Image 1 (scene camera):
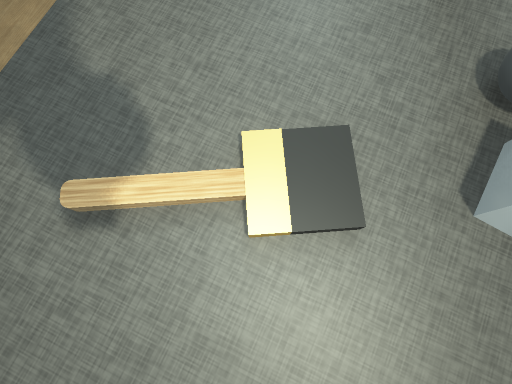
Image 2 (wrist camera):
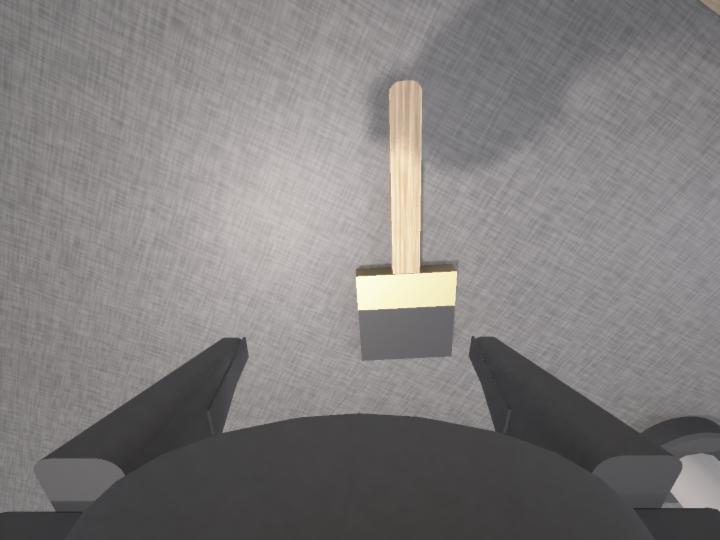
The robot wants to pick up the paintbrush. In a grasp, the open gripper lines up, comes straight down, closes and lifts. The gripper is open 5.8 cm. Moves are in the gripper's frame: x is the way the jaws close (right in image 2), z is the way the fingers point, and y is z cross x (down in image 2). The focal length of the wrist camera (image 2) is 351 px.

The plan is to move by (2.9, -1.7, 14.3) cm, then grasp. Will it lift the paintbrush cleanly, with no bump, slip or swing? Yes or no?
Yes

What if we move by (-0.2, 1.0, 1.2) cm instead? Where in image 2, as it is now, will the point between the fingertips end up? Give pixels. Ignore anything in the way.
(351, 350)

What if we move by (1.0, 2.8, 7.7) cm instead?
(379, 298)
